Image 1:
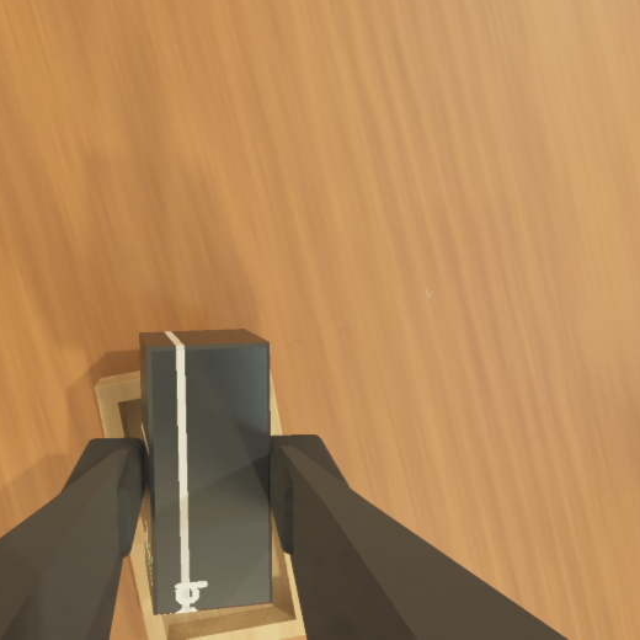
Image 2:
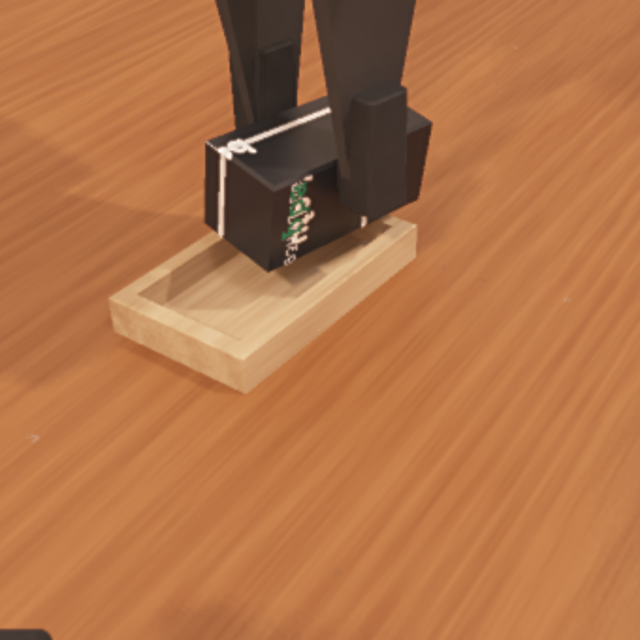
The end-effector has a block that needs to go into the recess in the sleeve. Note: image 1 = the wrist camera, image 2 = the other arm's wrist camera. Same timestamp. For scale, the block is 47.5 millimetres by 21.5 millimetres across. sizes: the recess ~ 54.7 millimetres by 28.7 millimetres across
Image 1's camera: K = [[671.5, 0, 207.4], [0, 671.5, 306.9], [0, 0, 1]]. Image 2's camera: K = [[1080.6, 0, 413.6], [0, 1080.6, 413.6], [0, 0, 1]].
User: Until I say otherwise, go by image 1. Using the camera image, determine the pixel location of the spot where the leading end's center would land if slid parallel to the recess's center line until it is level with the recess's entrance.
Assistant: (194, 439)

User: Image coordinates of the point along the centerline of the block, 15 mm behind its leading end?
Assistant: (205, 467)

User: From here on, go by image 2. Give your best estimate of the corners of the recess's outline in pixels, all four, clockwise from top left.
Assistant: (135, 294), (295, 190), (392, 226), (240, 341)

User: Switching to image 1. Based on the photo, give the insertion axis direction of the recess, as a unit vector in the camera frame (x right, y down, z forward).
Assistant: [-0.01, -0.11, 0.99]

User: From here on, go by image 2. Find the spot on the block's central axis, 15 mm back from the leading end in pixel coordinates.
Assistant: (320, 157)

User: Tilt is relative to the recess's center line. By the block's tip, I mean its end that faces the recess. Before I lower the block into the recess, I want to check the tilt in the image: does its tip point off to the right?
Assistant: No

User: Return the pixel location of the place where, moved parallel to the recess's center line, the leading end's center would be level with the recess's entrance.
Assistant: (315, 227)

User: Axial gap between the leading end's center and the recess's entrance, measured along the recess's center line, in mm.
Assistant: 3.7 mm

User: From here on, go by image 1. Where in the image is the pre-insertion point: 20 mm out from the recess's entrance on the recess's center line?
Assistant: (209, 557)

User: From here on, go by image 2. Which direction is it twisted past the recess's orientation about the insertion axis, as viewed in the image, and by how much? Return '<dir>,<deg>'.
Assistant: clockwise,10

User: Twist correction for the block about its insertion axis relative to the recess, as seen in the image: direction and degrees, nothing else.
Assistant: counterclockwise 10°

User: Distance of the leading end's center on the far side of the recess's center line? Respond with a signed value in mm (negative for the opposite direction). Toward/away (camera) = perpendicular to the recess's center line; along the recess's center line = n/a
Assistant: 12.7

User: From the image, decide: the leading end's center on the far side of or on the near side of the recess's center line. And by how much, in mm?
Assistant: 12.7 mm to the far side

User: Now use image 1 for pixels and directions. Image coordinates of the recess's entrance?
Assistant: (208, 513)

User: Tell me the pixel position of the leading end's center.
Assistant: (194, 444)

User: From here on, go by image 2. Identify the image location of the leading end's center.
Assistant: (315, 213)

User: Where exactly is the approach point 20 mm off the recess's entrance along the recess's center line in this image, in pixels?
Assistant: (264, 178)

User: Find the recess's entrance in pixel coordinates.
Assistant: (270, 258)
